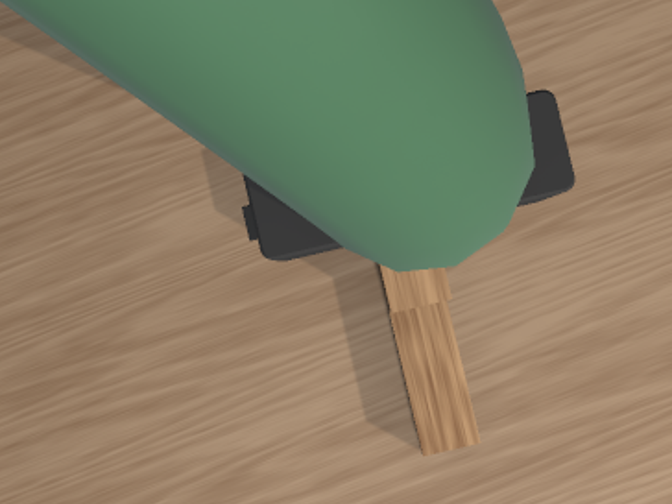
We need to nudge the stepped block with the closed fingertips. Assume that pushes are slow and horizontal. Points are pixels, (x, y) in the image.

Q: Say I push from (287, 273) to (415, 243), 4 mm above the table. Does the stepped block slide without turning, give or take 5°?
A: No
